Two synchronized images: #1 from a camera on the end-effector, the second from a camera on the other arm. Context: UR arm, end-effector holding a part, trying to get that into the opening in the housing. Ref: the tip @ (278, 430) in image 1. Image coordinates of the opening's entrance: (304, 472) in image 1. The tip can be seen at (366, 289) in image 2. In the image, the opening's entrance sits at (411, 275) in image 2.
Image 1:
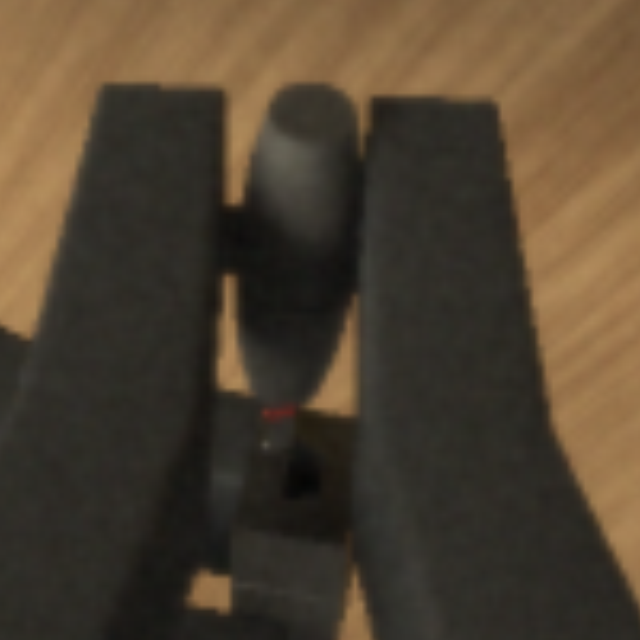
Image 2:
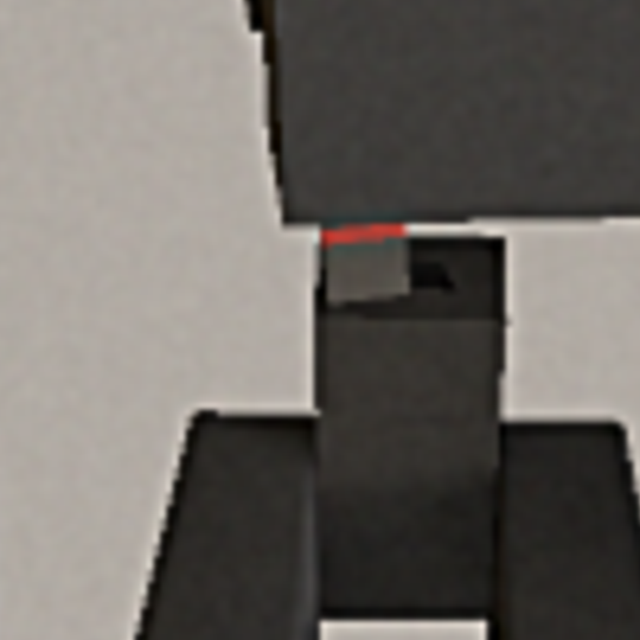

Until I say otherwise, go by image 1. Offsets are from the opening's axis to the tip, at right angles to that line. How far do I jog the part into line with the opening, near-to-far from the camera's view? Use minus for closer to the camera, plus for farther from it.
-2.6 mm
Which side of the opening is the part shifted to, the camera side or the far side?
The far side, 2.6 mm.
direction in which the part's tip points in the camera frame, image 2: [0.02, 0.71, 0.71]
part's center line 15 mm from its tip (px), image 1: (294, 279)
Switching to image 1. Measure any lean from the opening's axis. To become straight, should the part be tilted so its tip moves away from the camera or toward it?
It should be tilted so its tip moves away from the camera.
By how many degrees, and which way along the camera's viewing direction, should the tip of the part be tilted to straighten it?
3.1° away from the camera
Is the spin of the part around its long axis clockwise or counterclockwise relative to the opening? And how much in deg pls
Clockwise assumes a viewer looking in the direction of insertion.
9.4° counterclockwise
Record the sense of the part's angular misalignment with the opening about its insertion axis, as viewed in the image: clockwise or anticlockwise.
anticlockwise
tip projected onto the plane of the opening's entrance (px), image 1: (277, 437)
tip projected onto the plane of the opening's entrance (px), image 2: (366, 300)
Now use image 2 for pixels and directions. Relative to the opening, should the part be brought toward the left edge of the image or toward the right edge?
It should be brought toward the right edge.
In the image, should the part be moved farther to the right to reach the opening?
Yes
